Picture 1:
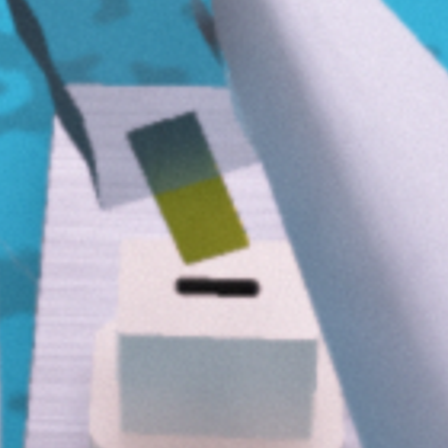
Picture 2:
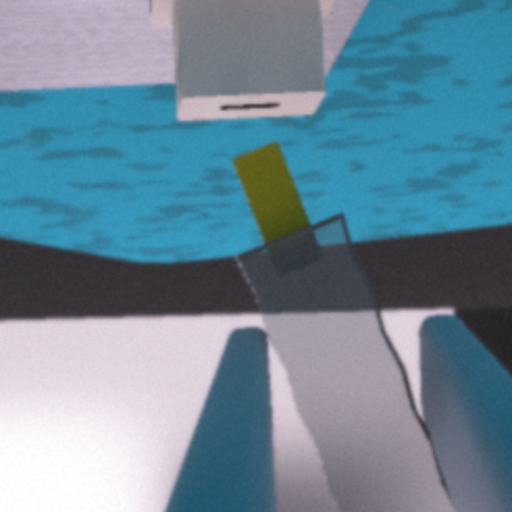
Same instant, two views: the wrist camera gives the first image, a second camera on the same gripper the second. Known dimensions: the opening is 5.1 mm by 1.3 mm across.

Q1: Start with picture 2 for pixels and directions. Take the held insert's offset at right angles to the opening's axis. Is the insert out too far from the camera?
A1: No
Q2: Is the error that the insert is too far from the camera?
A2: No
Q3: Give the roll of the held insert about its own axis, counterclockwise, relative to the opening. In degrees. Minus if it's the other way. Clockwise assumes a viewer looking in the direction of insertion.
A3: 7
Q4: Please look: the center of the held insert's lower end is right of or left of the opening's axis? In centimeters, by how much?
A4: Right, 0.02 cm
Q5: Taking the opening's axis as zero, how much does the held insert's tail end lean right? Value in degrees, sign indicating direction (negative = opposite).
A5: 18
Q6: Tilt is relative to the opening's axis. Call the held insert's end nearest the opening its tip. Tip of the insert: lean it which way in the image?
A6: Right
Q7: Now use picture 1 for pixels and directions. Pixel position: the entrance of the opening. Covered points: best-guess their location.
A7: (217, 287)
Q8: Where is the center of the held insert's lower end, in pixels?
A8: (217, 253)
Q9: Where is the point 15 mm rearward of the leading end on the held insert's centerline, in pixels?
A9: (142, 83)
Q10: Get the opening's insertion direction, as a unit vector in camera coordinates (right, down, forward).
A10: [0.09, 0.79, 0.60]
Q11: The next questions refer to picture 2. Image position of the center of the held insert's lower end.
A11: (254, 150)
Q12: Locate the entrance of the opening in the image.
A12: (249, 106)
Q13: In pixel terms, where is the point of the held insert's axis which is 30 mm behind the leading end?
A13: (375, 454)
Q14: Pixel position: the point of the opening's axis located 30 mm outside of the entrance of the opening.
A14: (268, 429)
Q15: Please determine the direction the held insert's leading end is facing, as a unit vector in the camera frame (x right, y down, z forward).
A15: [-0.37, -0.93, 0.01]
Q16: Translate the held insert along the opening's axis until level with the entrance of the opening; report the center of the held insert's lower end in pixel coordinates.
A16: (251, 102)
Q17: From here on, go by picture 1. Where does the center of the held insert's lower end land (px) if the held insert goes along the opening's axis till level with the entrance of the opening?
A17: (216, 301)
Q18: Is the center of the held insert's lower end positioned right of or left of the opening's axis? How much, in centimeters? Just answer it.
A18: 0.00 cm
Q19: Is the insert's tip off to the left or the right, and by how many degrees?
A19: The right, 18°
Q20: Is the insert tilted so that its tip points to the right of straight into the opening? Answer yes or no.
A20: yes
